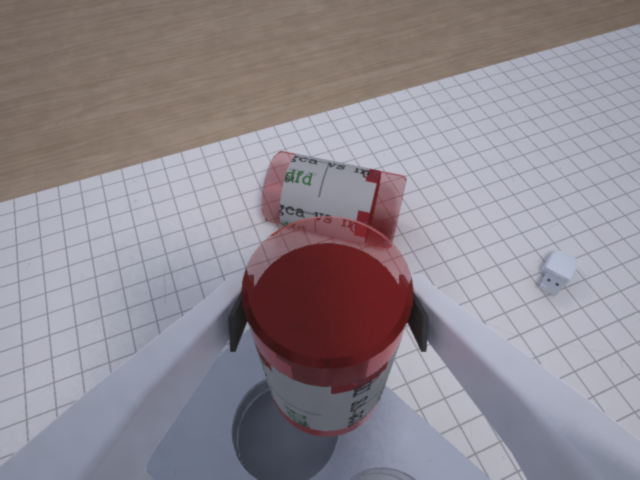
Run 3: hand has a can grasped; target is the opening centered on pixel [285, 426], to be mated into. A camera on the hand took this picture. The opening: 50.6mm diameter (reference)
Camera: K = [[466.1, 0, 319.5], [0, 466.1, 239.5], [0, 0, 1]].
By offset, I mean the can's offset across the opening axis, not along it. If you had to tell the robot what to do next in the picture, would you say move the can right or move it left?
I'd say move it left.

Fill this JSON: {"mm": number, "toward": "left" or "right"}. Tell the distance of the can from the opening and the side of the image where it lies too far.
{"mm": 19.3, "toward": "right"}

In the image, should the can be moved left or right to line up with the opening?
Left

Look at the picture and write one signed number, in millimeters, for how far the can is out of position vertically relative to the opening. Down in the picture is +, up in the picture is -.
-13.6 mm
